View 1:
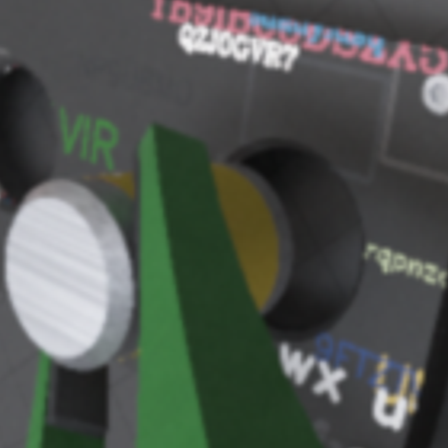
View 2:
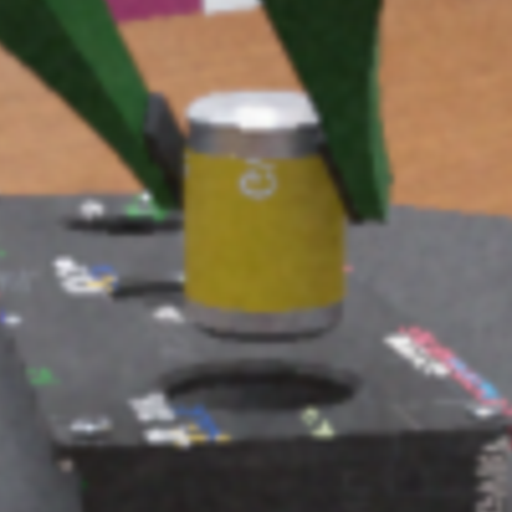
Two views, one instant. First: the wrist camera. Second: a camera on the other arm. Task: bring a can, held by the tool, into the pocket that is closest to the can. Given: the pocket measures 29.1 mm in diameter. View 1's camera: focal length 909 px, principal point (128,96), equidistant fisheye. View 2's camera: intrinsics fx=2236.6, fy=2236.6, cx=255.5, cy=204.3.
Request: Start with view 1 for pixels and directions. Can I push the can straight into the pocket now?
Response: Yes. It's lined up and straight, so push it straight in.

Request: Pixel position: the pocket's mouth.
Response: (276,241)

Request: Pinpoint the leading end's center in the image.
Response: (236,241)

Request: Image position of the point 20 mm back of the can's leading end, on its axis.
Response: (138,261)

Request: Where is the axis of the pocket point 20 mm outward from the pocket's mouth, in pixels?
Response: (188,261)

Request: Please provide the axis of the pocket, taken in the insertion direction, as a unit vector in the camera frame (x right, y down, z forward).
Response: [0.73, -0.02, 0.69]

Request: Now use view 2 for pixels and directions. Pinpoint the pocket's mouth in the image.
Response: (260,384)

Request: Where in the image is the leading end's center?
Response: (264,328)

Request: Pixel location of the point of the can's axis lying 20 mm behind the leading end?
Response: (265,196)

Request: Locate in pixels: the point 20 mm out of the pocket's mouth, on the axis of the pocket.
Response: (261,253)

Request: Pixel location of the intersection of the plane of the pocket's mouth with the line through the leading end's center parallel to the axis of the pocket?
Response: (264,381)

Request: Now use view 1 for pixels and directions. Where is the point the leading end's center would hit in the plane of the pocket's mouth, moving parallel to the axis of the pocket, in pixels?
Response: (270,233)
